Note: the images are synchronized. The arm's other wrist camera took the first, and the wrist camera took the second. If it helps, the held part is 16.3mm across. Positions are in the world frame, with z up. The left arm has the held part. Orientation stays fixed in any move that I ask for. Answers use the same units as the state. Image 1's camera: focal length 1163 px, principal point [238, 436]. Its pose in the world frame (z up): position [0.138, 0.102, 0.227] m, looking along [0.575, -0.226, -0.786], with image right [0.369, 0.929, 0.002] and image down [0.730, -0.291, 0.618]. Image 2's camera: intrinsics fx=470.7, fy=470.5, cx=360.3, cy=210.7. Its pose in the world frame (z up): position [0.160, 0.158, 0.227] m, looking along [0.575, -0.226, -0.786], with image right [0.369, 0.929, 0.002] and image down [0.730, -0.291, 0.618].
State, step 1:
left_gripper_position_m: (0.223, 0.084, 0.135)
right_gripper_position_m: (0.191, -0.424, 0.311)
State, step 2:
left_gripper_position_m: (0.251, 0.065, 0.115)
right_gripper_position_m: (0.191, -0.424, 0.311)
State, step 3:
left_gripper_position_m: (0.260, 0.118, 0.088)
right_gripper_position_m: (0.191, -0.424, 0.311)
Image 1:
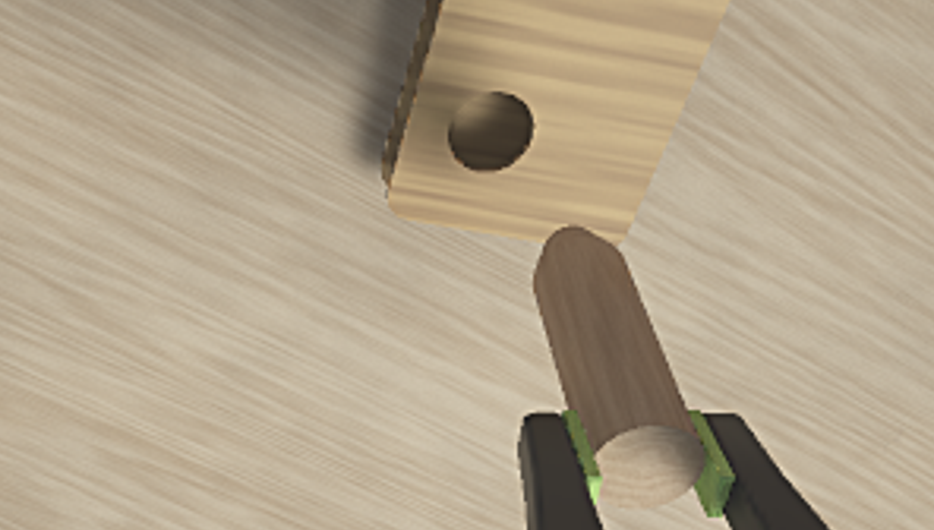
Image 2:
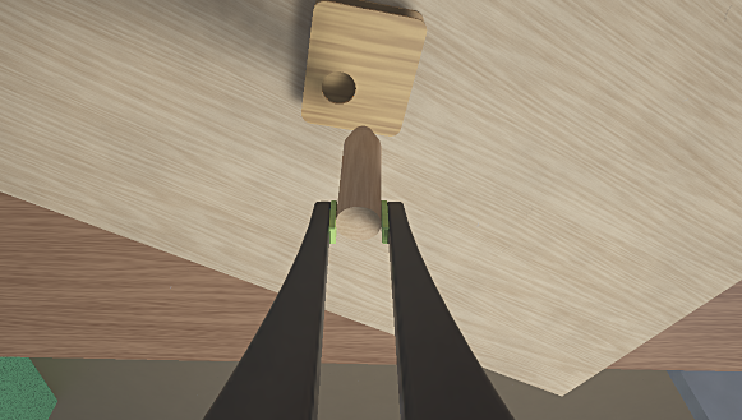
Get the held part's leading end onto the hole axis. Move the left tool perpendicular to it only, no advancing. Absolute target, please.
(0.245, 0.112, 0.088)

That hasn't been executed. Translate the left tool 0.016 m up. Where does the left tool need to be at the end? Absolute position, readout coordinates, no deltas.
(0.260, 0.118, 0.104)

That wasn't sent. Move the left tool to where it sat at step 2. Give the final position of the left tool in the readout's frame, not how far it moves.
(0.251, 0.065, 0.115)
